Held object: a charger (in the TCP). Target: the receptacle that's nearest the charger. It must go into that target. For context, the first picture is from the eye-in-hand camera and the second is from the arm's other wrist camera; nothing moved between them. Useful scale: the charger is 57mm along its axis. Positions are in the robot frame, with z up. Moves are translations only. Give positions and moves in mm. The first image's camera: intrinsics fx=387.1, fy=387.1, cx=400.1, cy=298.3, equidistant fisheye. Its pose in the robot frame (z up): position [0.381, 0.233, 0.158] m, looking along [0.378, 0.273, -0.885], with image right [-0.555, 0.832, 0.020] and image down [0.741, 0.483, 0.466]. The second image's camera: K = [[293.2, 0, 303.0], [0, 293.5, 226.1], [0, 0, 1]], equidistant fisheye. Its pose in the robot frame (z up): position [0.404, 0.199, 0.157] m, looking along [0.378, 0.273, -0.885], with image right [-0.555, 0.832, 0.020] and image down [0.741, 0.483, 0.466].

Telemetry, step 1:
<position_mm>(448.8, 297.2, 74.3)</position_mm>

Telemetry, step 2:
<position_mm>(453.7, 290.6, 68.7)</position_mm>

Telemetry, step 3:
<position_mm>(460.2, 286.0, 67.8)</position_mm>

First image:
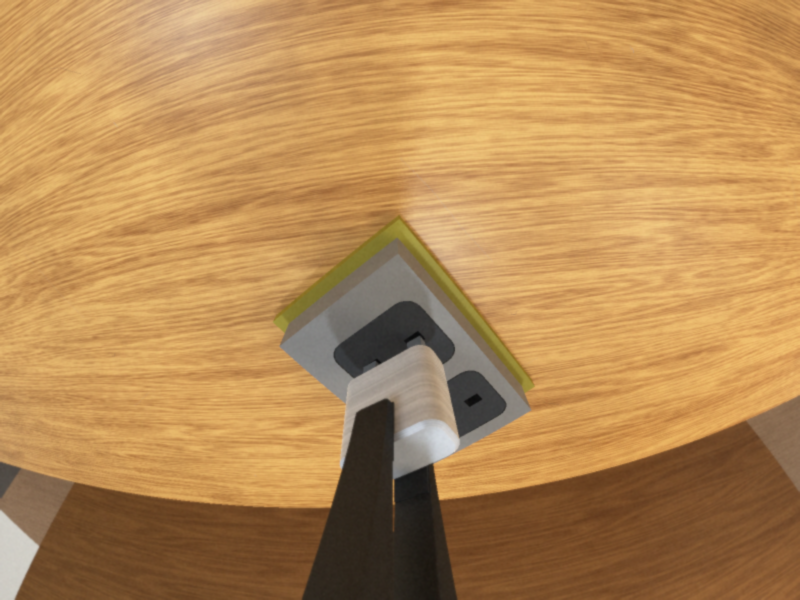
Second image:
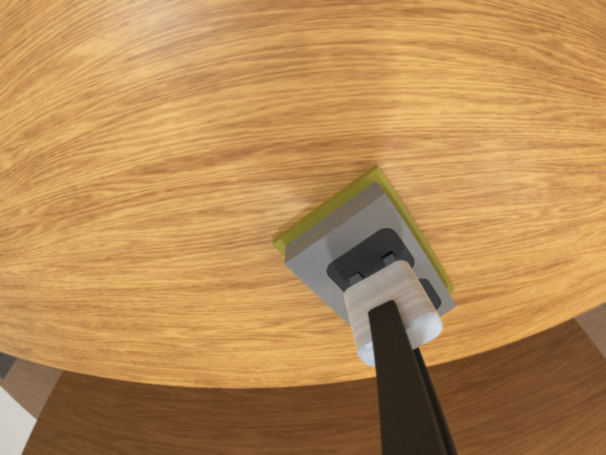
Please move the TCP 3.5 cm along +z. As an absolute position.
(460.2, 286.0, 102.8)
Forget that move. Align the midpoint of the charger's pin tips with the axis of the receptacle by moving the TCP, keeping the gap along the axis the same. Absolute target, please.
(460.0, 286.1, 67.8)
